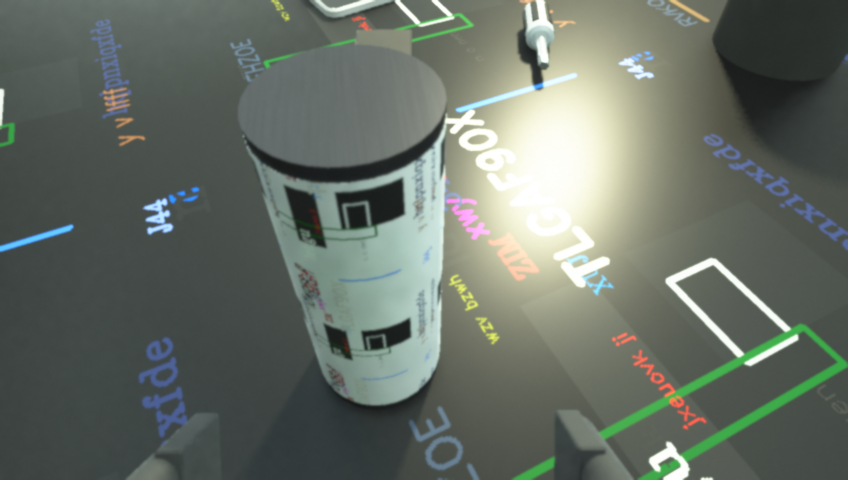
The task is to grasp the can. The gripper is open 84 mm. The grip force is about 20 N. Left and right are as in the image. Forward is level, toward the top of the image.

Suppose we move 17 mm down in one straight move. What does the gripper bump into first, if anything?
Nothing

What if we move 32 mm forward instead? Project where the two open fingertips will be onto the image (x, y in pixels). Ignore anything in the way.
(248, 338) and (536, 335)

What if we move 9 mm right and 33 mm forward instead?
(278, 335) and (565, 332)
